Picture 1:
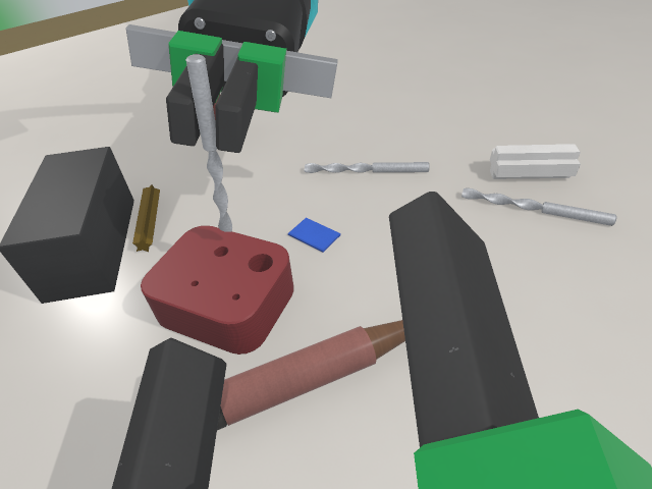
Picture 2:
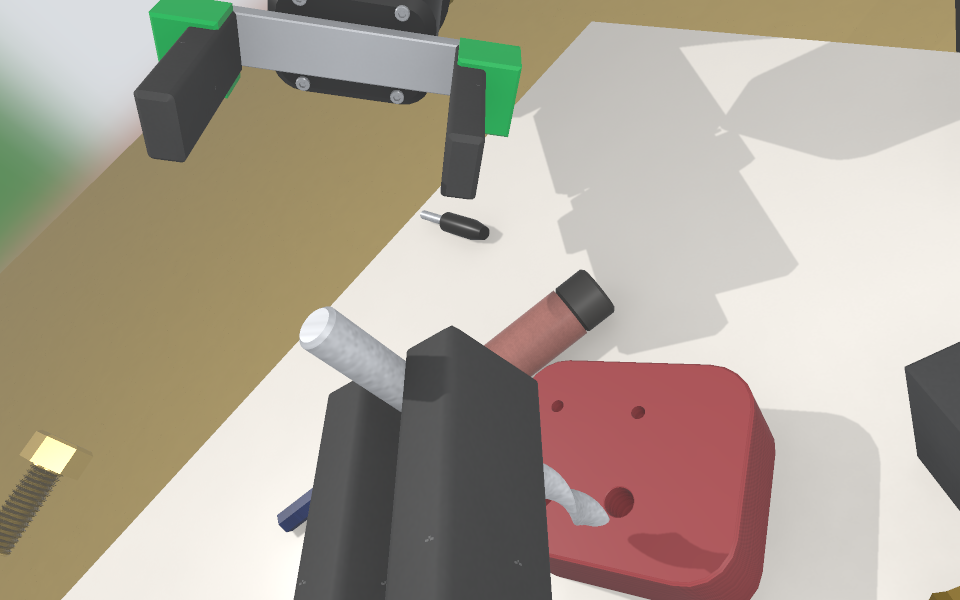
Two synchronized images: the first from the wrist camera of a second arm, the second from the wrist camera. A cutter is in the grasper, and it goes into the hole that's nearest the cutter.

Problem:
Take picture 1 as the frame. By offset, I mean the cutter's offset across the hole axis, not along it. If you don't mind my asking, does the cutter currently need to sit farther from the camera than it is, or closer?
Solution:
closer
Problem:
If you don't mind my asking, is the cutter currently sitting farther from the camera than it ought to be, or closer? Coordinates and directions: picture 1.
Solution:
farther
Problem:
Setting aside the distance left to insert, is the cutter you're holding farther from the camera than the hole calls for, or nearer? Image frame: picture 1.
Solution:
Farther
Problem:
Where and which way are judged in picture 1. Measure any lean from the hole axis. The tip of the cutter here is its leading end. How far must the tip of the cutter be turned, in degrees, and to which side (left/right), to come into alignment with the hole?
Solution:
4 degrees, right
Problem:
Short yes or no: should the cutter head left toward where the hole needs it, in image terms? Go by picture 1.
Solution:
Yes
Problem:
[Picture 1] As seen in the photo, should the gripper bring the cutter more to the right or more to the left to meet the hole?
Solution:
It should bring it more to the left.
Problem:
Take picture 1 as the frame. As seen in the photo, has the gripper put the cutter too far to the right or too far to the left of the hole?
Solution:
It has put it too far to the right.
